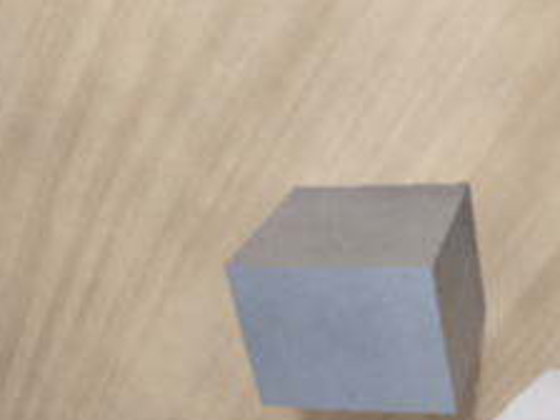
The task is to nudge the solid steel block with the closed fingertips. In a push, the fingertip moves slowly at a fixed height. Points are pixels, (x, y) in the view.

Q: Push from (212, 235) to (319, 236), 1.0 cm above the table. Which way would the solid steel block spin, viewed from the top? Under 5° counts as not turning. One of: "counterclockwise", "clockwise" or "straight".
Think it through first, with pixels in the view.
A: In the view, it goes mostly right.
The center of mass is at (366, 292). Projected to the push's height, it's at (380, 268).
The push's line passes above the center of mass.
Pushing right, above the center of mass, turns it clockwise.
Answer: clockwise
